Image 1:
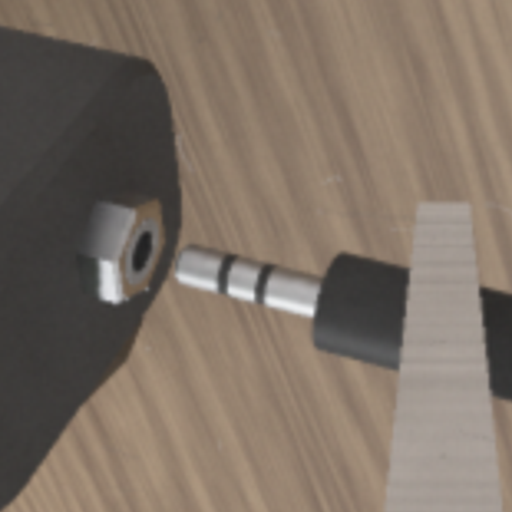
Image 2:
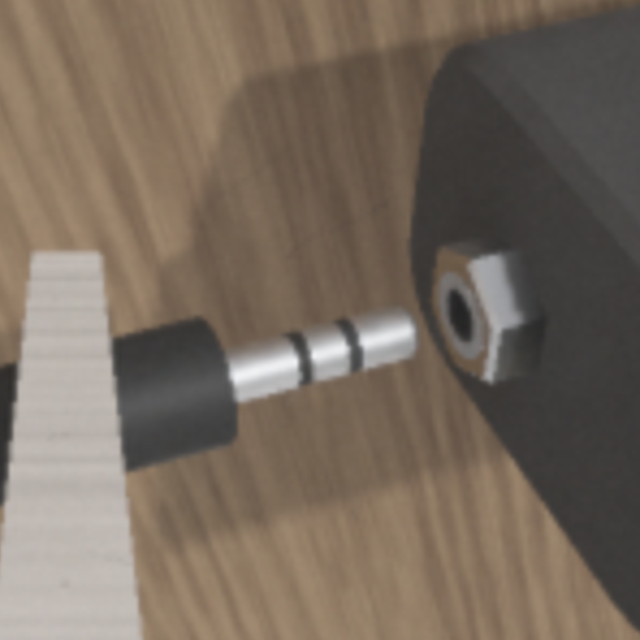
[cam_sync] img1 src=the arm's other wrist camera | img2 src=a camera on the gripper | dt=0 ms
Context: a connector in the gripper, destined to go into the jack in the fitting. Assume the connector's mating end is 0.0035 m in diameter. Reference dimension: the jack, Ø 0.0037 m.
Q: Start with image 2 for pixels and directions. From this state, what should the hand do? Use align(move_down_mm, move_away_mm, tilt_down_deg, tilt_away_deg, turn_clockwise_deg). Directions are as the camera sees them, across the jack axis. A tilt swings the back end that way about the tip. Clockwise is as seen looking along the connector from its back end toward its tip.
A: align(0.0, 0.0, 0, 0, 0)
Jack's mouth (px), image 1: (142, 251)
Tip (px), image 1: (181, 261)
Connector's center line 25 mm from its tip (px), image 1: (456, 332)
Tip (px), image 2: (409, 329)
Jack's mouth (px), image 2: (460, 315)
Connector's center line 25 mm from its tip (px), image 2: (49, 422)
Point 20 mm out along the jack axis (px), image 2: (180, 388)
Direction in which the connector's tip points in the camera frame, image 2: [0.94, -0.19, 0.27]
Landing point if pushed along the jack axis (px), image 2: (460, 315)
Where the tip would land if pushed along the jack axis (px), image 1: (141, 251)
